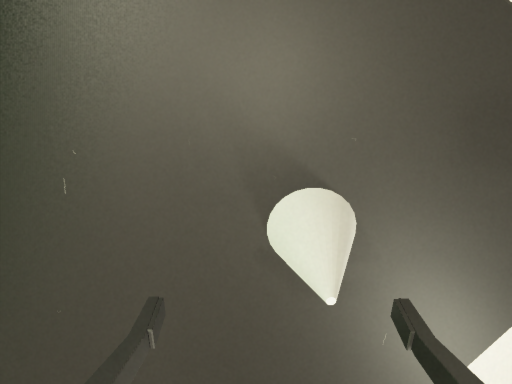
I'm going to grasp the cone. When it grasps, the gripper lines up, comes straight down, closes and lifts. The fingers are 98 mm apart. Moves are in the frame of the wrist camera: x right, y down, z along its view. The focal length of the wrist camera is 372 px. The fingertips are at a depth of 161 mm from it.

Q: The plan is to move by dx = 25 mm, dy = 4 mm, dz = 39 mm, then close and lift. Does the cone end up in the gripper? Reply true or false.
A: false

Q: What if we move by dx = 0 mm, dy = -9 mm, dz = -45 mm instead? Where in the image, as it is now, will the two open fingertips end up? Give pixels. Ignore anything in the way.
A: (129, 320) and (445, 322)

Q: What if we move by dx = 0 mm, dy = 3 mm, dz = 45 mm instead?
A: (184, 285) and (362, 286)

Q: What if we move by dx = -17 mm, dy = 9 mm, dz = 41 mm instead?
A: (152, 298) and (332, 300)
